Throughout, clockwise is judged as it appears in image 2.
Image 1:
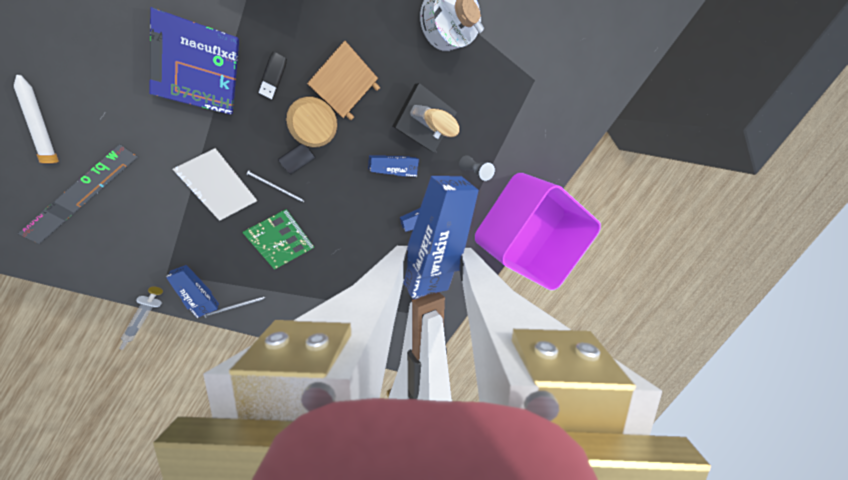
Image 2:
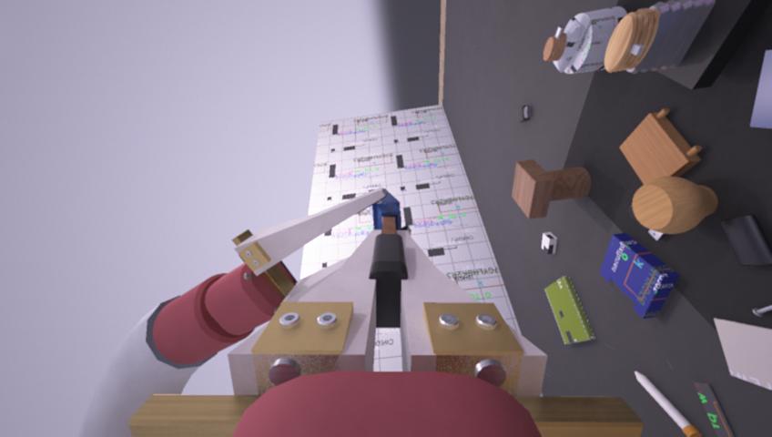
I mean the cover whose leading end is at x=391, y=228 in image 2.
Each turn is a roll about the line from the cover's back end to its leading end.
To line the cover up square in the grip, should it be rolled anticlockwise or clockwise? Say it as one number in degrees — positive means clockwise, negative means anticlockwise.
-30

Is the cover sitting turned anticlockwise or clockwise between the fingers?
Clockwise
